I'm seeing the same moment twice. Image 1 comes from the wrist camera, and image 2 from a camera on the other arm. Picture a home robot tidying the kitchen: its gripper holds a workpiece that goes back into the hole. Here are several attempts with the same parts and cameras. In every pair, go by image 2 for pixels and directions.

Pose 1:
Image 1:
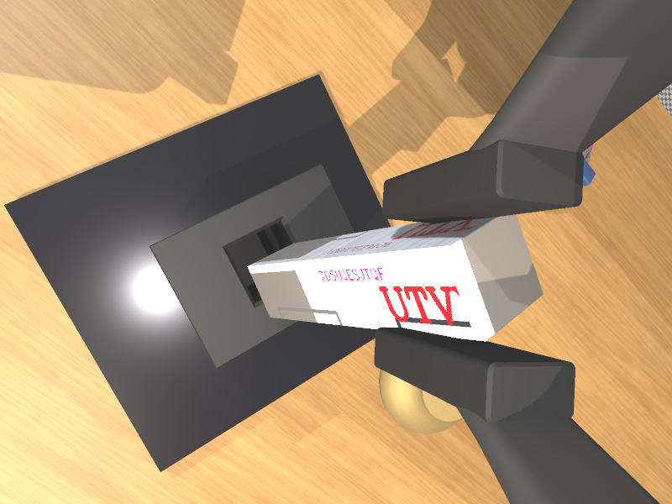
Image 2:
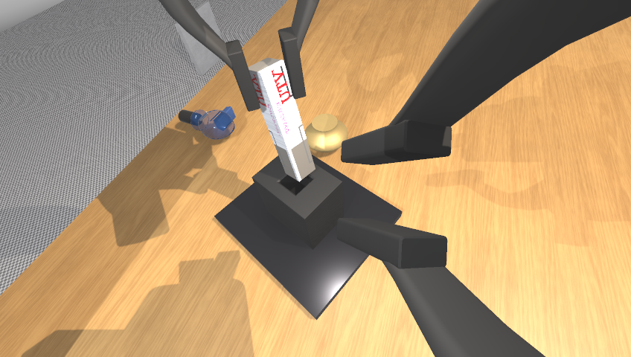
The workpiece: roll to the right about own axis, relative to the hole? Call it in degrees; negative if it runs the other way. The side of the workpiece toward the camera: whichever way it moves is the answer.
-3
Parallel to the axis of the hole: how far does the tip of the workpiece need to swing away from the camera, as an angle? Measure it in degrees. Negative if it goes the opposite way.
13
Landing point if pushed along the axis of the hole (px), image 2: (301, 174)

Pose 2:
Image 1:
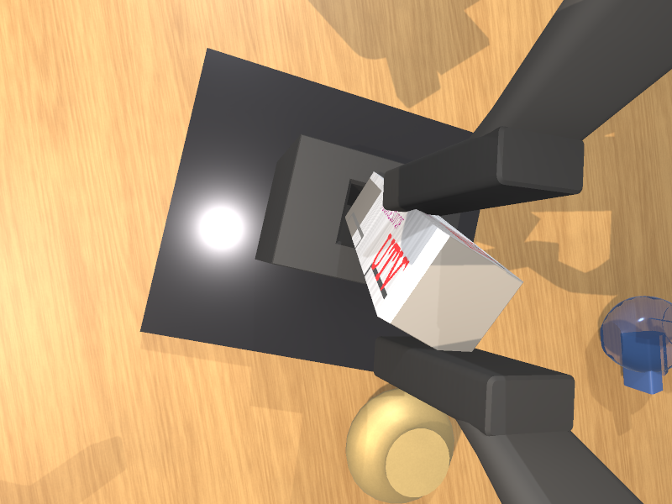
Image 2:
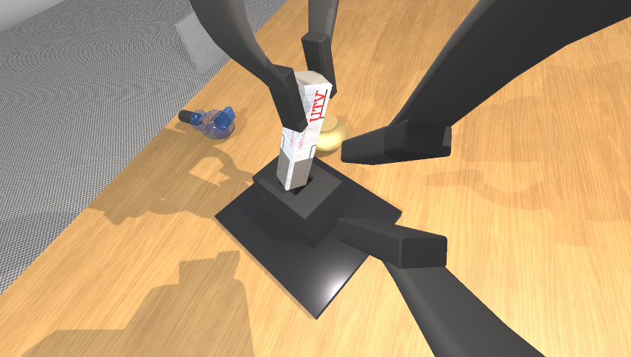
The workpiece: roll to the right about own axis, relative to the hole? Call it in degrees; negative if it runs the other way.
-17
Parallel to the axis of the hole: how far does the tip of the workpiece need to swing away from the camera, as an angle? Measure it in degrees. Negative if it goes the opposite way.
2
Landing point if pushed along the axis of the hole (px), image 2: (291, 182)

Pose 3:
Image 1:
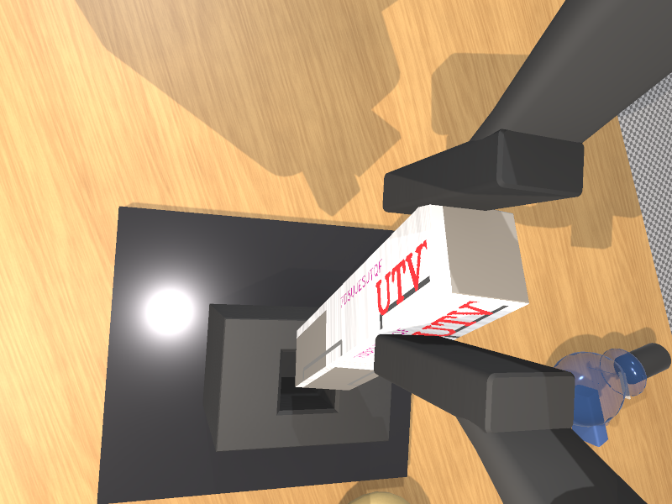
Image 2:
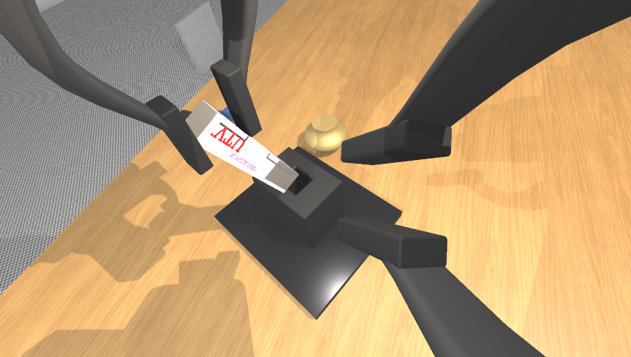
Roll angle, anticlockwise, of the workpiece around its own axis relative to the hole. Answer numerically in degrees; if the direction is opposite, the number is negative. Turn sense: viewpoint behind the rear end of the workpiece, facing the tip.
-5
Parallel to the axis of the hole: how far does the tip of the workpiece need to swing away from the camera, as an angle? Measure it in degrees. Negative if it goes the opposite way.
-12
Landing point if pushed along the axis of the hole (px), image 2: (287, 188)

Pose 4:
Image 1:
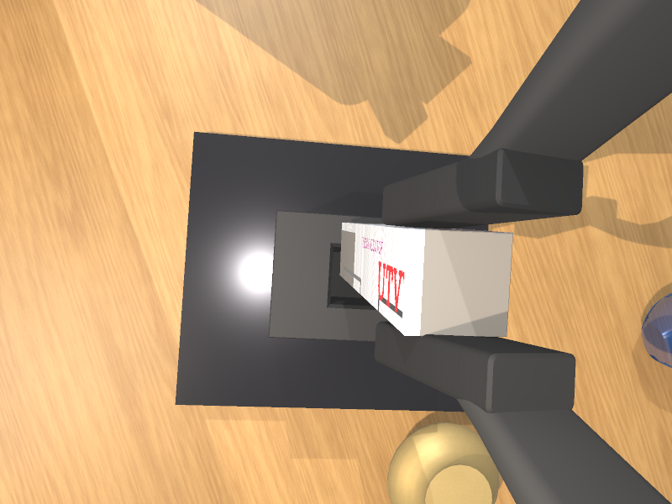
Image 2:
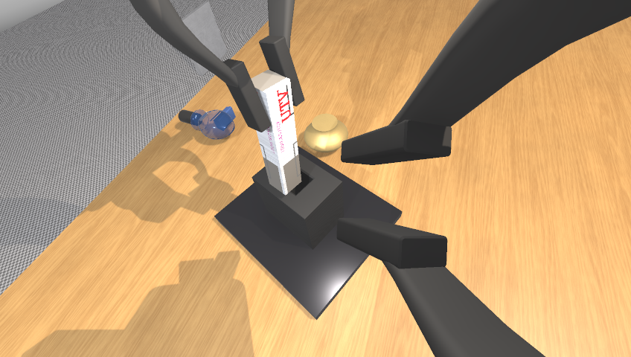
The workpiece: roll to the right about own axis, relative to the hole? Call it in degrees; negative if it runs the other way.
2
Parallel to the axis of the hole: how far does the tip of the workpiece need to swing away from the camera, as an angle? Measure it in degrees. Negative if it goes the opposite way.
3
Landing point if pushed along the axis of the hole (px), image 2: (286, 186)

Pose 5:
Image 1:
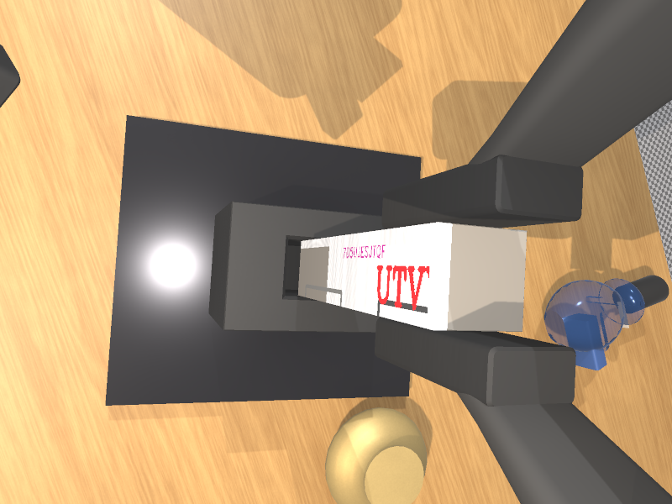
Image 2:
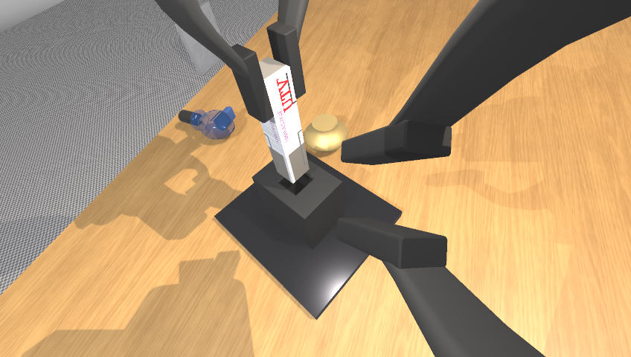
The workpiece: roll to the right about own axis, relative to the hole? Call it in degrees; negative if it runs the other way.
0
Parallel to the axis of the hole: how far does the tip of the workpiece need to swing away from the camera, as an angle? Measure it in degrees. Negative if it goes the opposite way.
0
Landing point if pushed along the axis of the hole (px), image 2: (295, 179)

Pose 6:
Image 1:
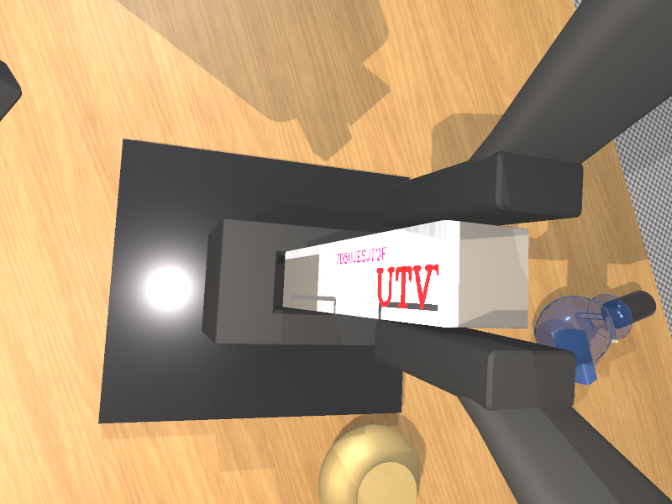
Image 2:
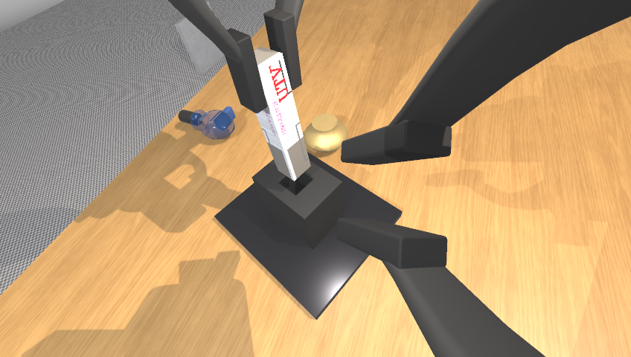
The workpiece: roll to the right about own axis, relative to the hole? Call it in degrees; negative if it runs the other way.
0
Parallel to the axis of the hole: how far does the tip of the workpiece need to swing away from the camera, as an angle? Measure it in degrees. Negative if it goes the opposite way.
4
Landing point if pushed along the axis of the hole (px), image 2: (298, 182)
